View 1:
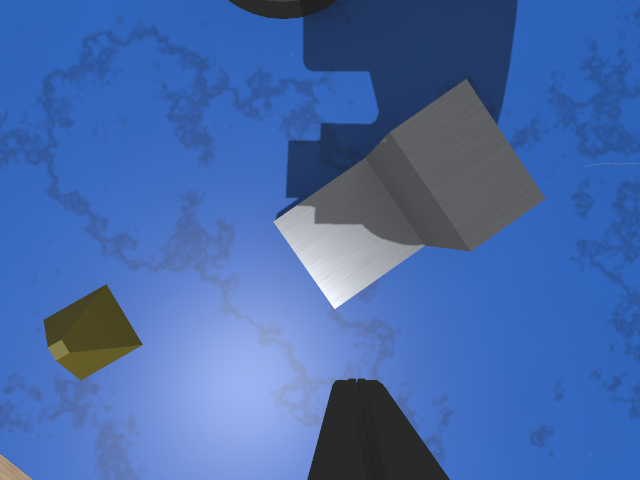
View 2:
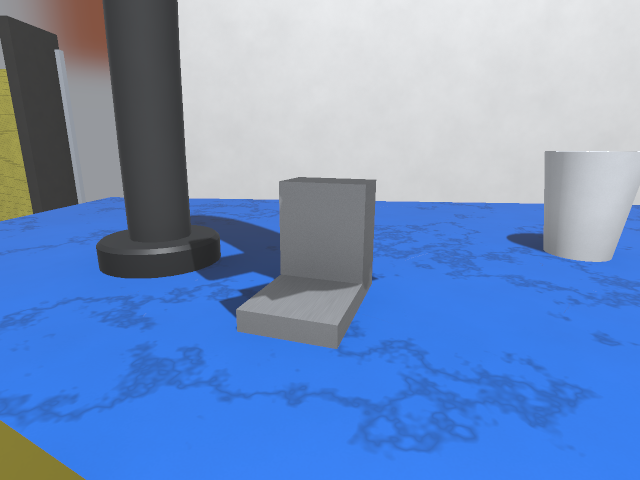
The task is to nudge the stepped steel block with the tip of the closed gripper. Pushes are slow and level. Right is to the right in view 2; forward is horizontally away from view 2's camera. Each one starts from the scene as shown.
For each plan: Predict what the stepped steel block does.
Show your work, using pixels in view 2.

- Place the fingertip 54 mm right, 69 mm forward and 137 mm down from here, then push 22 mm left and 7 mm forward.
Center of mass: [323, 249]
Path: [396, 268] to [360, 264]
Looking along the push, its line passes 21 mm right of the center of mass.
Pushing on the right turns it counterclockwise.
Answer: It slides, and turns counterclockwise by about 10° (seen from above).

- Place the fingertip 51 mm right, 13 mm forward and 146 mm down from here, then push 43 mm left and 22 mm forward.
Center of mass: [323, 249]
Path: [412, 322] to [325, 303]
Looking along the push, its line passes 23 mm left of the center of mass.
Pushing on the left turns it clockwise.
Answer: It slides, and turns clockwise by about 20° (seen from above).

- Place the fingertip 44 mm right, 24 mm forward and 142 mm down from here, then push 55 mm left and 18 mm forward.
Center of mass: [323, 249]
Path: [394, 304] to [291, 290]
Looking along the push, its line passes 25 mm left of the center of mass.
Pushing on the left turns it clockwise.
Answer: It slides, and turns clockwise by about 45° (seen from above).
